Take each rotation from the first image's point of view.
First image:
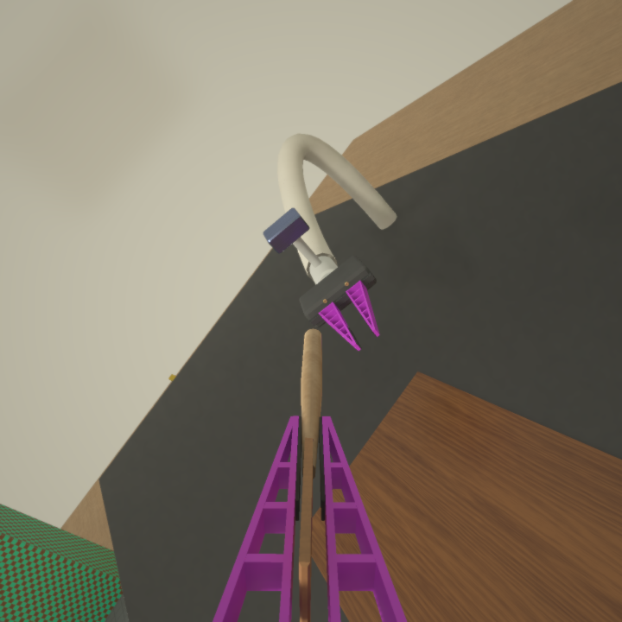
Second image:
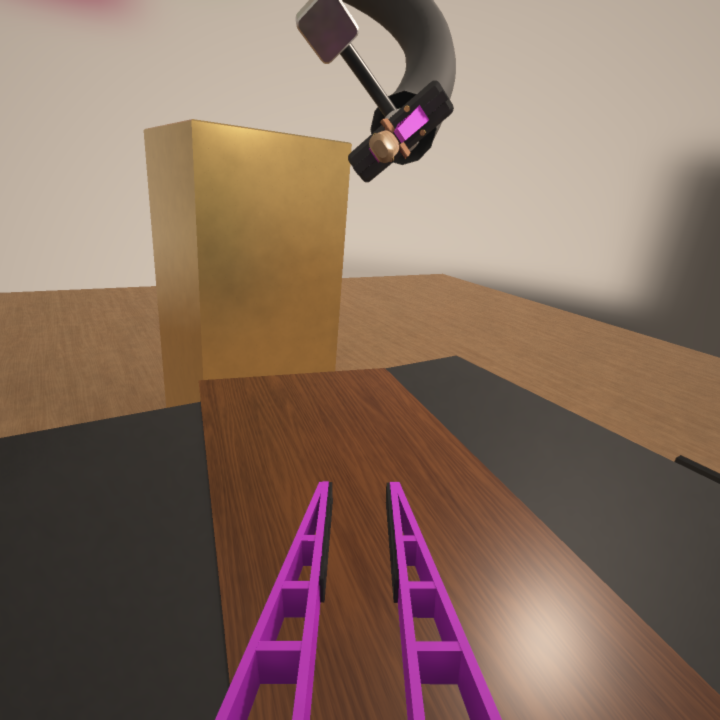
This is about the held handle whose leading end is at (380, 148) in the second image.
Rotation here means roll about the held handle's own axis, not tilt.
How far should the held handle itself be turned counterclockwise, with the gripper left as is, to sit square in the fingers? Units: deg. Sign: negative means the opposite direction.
0
